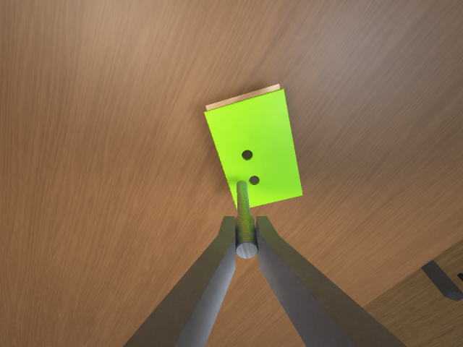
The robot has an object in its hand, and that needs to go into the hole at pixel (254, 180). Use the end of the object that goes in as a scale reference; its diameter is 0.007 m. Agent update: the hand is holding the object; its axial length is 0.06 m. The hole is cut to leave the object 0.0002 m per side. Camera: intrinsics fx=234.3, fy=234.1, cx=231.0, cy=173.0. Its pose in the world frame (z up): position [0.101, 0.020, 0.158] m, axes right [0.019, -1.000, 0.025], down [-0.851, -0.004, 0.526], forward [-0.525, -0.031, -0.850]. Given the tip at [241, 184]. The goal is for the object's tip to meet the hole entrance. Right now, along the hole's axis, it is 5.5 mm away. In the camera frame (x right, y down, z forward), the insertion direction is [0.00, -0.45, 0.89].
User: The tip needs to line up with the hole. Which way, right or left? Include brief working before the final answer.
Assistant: Tip at [241, 184], hole at [254, 180]
Gap along the axis ≈ 5.5 mm
Pushed straight in, it lands at [241, 180]
Its miss has a component of 12.9 px left
Scale that way ≈ 1.45 px/mm
Offset = 12.9 / 1.45 = 8.9 mm
Answer: Right

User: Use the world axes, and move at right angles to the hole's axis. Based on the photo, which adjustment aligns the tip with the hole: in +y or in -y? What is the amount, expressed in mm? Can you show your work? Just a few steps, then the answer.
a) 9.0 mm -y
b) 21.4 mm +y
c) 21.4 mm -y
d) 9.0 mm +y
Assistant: Move right ≈ 8.9 mm, along [0.16, -0.99, 0.01]
Move away from the camera ≈ 1.2 mm, along [-0.98, -0.16, 0.09]
y: 8.9 × -0.99 + 1.2 × -0.16 = -9.0 mm
Answer: a

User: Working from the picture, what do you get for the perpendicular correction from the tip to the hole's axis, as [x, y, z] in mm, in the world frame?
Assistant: [0.3, -9.0, 0.2]

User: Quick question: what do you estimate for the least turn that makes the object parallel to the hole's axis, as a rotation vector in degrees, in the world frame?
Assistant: [0, 0, 0]

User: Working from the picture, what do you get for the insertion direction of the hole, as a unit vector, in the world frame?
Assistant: [-0.08, -0.03, -1.00]
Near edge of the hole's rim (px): [253, 175]
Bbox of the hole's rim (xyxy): [249, 175, 259, 185]
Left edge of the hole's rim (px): [249, 181]
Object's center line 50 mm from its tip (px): [245, 235]
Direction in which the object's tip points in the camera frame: [0.00, -0.45, 0.89]
